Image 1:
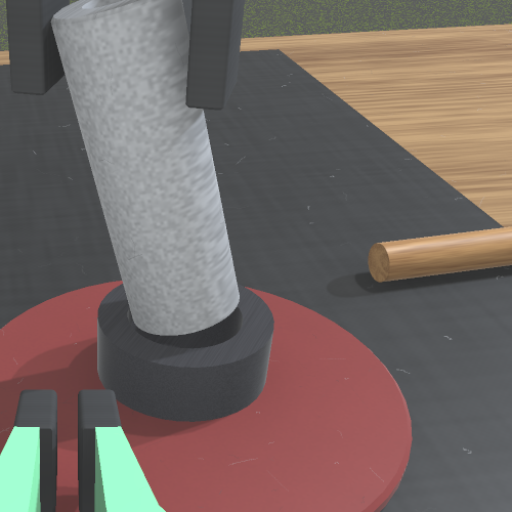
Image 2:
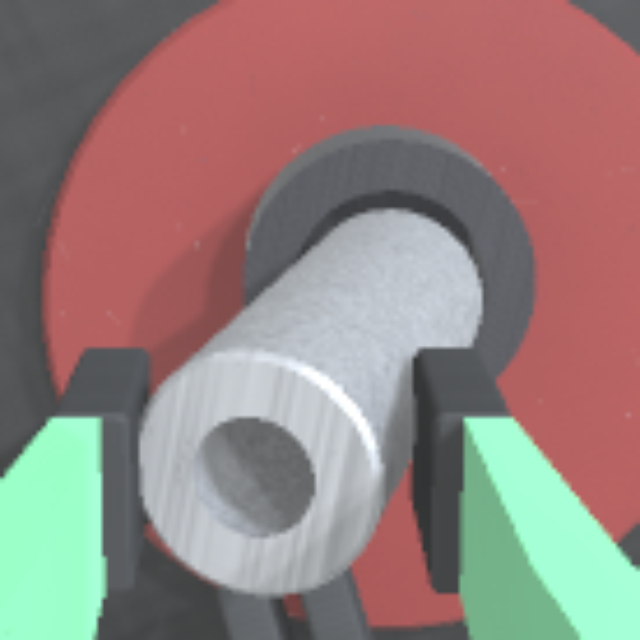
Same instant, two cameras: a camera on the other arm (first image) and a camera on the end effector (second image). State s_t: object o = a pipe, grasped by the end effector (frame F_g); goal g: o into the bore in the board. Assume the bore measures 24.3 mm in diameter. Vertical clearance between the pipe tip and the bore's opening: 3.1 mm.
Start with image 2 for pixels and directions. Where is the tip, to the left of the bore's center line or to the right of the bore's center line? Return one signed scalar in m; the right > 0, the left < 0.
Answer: 0.0001
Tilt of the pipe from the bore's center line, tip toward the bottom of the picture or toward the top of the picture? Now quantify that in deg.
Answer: Up, 1°
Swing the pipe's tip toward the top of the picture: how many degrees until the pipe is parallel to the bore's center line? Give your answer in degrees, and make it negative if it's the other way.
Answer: -1
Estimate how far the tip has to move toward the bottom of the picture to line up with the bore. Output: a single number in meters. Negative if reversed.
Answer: -0.0009
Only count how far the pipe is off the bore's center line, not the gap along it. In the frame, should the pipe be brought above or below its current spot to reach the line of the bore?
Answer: Above
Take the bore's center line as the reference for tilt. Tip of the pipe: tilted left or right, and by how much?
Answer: Right by 15°
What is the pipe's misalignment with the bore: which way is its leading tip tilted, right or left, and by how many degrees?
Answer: Right, 15 degrees
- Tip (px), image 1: (185, 305)
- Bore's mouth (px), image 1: (184, 315)
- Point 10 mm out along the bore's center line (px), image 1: (187, 274)
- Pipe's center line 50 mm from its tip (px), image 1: (129, 67)
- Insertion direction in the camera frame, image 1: [0.02, 0.82, 0.57]
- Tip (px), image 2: (391, 298)
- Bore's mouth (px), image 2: (389, 285)
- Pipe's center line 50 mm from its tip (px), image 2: (288, 431)
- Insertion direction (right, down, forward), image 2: [0.00, -0.22, 0.98]
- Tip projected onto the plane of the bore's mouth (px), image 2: (390, 292)
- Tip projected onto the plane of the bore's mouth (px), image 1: (184, 317)
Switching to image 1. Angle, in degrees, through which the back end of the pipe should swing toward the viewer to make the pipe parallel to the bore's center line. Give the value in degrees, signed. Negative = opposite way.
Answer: 1
